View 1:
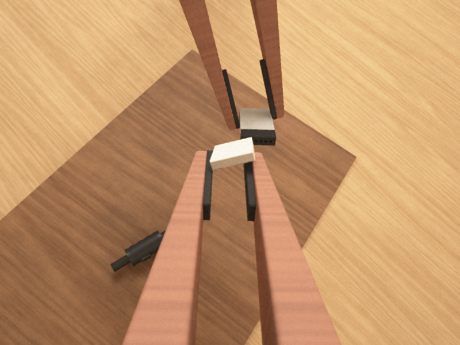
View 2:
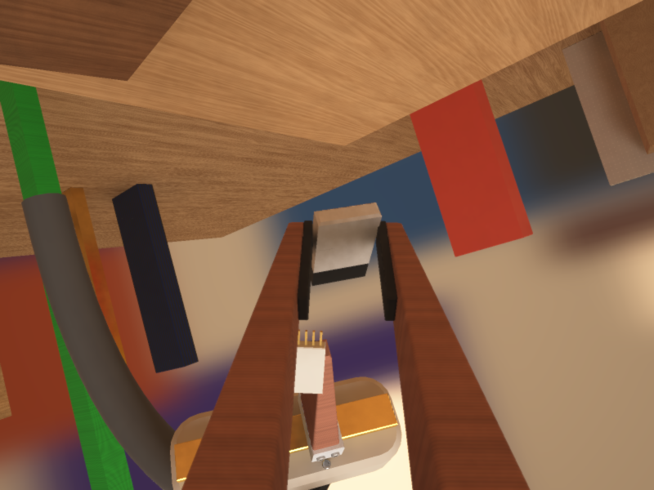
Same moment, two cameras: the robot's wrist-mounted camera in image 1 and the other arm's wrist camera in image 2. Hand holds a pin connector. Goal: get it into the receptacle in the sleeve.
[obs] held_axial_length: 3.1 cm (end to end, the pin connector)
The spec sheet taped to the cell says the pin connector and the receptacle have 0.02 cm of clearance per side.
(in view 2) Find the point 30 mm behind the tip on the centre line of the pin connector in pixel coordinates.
[300, 387]

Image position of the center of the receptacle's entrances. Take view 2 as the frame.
[336, 275]

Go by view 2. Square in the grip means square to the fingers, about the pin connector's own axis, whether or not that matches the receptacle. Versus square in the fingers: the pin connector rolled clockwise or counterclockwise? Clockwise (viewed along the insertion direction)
counterclockwise

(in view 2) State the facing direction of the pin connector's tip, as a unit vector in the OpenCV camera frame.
[0.05, -0.82, -0.57]

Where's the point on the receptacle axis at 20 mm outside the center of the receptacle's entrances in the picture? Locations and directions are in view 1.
[261, 164]

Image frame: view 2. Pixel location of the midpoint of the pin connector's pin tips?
[302, 330]

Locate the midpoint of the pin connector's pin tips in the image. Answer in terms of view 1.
[234, 141]

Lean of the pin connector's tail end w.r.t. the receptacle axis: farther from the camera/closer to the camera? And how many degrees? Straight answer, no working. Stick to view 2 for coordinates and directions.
closer, 19 deg

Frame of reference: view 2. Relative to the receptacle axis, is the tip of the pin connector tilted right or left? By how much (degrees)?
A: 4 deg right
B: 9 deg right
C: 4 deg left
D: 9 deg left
C

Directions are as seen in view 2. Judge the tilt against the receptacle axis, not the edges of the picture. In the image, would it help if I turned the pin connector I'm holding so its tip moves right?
Yes

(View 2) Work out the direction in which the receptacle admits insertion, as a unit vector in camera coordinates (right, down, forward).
[0.08, -0.58, -0.81]

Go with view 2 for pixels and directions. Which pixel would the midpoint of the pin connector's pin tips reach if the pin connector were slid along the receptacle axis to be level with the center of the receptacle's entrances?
[304, 308]

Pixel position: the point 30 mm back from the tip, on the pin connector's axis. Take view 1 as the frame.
[232, 160]

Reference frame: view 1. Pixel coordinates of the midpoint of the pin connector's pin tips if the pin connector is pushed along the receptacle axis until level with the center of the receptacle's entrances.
[233, 124]

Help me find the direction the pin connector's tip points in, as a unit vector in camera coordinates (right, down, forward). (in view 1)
[0.04, -0.31, 0.95]

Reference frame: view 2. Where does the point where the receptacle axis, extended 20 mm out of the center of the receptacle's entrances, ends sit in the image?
[331, 304]

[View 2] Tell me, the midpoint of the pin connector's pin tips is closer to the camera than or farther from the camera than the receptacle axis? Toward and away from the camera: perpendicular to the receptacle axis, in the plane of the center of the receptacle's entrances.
closer

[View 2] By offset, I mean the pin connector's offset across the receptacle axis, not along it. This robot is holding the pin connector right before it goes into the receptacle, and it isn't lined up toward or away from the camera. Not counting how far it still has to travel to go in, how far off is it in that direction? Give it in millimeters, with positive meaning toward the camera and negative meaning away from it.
+13.6 mm

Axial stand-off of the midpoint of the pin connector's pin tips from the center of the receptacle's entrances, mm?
16.2 mm

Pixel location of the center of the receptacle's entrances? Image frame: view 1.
[258, 141]

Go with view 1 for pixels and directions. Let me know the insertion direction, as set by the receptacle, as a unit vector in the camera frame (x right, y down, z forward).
[-0.01, -0.61, 0.79]

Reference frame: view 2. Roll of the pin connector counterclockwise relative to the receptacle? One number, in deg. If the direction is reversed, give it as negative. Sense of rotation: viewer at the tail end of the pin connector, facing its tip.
17

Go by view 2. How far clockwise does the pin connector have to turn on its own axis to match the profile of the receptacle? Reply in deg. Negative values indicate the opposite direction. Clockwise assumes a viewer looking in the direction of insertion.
17

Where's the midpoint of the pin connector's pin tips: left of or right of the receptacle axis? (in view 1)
left

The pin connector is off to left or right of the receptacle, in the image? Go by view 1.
Left

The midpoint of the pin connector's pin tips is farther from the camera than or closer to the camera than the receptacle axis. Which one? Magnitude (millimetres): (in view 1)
closer, 11.4 mm

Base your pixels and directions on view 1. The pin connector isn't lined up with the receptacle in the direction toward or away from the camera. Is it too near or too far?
Too near
